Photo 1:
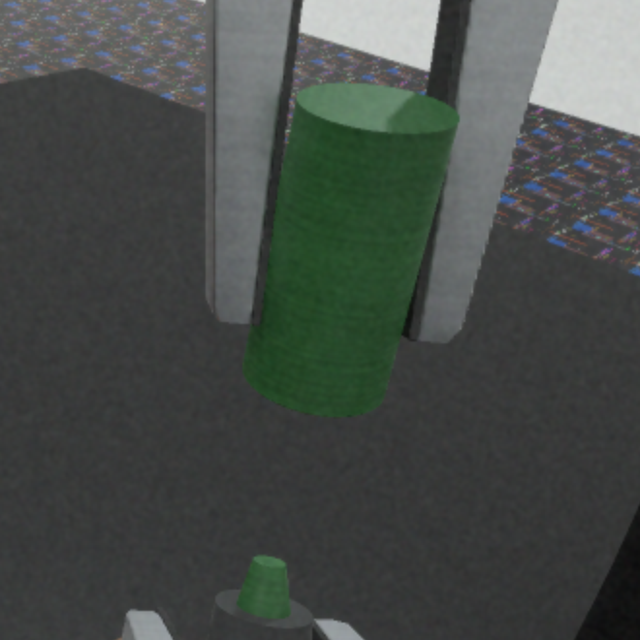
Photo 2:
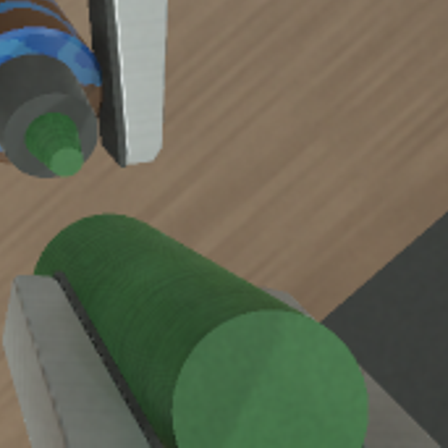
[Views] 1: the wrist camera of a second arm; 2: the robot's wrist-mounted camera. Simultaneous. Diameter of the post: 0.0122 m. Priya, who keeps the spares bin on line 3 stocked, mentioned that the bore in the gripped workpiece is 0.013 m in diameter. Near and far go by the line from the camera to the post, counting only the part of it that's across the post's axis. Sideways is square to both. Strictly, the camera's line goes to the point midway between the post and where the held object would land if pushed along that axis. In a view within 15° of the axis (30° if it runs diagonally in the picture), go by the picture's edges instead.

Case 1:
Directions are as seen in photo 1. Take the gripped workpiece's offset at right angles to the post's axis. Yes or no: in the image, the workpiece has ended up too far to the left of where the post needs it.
No
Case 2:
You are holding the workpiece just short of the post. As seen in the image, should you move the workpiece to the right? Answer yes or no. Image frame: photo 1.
No
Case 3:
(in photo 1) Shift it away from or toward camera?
Toward
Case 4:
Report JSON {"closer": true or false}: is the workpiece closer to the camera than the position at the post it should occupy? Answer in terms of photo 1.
{"closer": false}
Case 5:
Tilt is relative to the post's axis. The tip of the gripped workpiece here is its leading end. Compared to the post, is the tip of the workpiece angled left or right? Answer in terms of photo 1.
Left.
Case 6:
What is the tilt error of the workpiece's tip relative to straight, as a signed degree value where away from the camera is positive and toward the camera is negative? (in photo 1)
+19.4°
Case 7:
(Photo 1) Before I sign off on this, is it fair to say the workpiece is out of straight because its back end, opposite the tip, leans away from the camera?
No
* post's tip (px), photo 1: (269, 561)
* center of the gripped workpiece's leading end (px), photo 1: (311, 381)
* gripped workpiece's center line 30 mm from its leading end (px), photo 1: (368, 139)
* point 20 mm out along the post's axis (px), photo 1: (290, 396)
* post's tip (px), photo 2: (66, 162)
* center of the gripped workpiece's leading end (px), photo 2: (107, 292)
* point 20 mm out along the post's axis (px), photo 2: (129, 267)
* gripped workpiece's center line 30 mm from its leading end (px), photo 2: (248, 395)
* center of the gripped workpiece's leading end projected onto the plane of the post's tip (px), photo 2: (41, 175)
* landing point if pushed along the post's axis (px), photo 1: (288, 558)
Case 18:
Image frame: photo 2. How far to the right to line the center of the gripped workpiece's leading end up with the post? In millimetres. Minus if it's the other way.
+3.1
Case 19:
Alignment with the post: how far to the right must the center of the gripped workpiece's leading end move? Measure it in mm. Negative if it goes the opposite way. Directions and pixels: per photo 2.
+3.1
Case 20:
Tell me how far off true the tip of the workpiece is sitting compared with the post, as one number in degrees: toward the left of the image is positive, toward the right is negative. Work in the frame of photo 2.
11.4°
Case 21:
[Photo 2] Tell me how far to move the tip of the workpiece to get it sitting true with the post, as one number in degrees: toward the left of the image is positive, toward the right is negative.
-11.4°
